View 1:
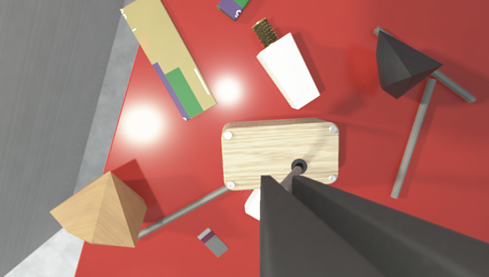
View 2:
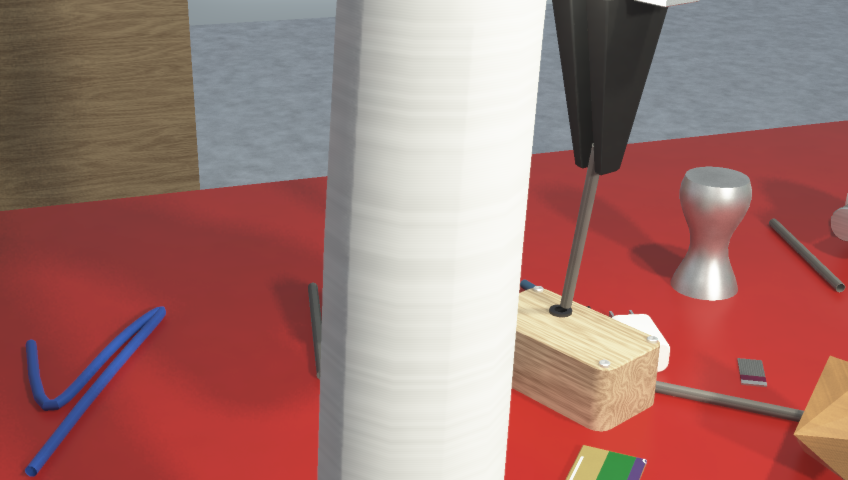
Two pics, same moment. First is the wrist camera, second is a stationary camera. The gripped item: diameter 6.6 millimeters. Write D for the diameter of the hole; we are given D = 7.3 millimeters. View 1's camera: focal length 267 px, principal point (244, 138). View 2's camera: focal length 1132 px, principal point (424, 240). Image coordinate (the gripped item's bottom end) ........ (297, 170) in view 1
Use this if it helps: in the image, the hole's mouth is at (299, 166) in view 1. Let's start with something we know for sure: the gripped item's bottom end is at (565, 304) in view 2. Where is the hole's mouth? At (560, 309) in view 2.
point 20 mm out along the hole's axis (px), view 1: (306, 174)
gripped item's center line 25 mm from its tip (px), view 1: (295, 173)
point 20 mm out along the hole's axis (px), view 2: (563, 277)
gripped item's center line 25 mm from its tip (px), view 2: (572, 273)
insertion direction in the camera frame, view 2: [-0.02, 0.92, 0.39]
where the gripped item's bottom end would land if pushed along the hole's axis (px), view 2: (565, 310)
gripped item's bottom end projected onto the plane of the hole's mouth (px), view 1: (296, 168)

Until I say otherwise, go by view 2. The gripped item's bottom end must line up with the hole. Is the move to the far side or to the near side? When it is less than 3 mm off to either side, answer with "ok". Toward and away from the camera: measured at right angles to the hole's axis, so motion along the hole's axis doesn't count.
ok

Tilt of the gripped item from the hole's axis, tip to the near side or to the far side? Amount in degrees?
21 degrees to the far side

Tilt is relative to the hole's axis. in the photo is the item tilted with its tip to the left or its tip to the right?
left

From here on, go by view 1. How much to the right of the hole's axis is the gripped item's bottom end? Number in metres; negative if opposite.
-0.0022

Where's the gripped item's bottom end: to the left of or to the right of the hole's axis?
left
